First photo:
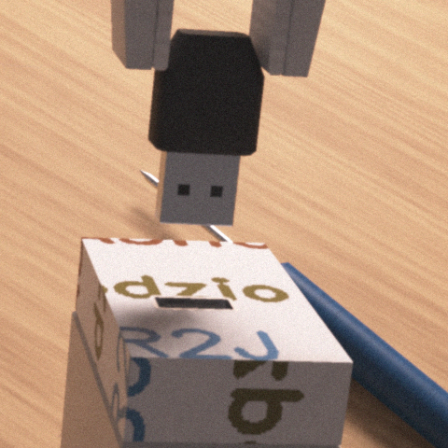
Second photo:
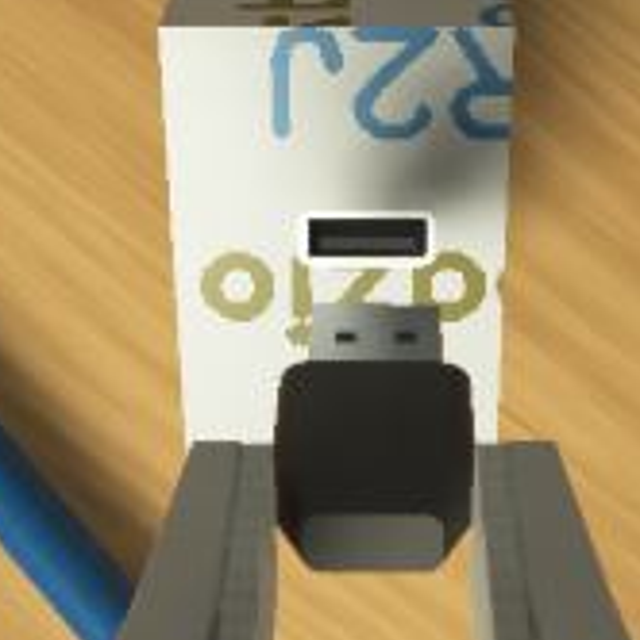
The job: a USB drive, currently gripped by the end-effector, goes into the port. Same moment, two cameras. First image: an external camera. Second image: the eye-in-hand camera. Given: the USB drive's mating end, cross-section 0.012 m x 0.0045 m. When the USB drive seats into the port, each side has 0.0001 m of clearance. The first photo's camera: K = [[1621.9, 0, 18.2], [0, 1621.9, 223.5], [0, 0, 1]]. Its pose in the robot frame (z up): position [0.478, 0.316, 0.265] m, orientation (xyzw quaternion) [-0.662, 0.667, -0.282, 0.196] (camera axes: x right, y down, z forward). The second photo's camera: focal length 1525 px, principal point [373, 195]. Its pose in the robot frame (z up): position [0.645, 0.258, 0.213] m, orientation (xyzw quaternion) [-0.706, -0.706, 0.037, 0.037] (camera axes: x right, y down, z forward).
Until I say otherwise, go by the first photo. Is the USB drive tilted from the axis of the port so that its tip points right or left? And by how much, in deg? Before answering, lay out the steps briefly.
Tip at [193, 221]
30 mm back along its center line: [213, 35]
If it were straight, that would be at [213, 37]
The difference has a component of 0.4 px left
At about 6.5 px/mm, that's 0.4 / 6.5 = 0.1 mm
Its back end leans asin(0.1 / 30) = 0° that way
Answer: 0°
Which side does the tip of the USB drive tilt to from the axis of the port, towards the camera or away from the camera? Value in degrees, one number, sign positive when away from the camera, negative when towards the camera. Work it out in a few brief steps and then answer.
If it were straight, the USB drive would be seen about 73° from end-on
It's seen about 76° from end-on
Its back end leans 76 - 73 = 3° away from the camera, so its tip points towards the camera
Answer: -3
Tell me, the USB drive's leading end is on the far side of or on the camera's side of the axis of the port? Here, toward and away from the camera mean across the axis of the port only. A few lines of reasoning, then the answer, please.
The first photo: tip at [193, 221], port at [193, 303]
The second photo: tip at [376, 322], port at [366, 238]
Let g be the gap along the axis, d the offset away from the first photo's camera, and s the offset to the right in the first photo
s ≈ -1.4 mm
In the first photo it looks 13.0 mm out along the axis: 0.94 g + 0.35 d = 13.0
In the second photo it looks 7.9 mm out along the axis: 0.46 g + 0.86 d - 0.2 s = 7.9
Solving: g = 13.1 mm, d = 1.8 mm
Answer: far side
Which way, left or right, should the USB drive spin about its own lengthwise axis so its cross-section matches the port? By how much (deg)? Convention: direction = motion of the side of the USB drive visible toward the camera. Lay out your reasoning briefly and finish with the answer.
Across its tip, its midline runs from [156, 220] to [230, 223]
Matched to the port, that would run from [156, 220] to [230, 223]
So it's rolled about 0°
Answer: 0°
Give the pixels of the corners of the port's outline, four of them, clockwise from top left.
[153, 297], [227, 299], [234, 310], [159, 307]
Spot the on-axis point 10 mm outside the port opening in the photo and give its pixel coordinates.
[200, 245]
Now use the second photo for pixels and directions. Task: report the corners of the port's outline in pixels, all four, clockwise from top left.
[305, 217], [427, 217], [426, 259], [306, 259]
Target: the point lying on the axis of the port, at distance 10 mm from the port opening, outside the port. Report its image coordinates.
[366, 287]
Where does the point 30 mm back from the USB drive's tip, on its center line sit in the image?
[372, 541]
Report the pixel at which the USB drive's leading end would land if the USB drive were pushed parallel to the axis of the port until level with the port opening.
[376, 255]
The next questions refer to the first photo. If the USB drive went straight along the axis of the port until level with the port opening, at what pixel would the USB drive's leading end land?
[185, 298]
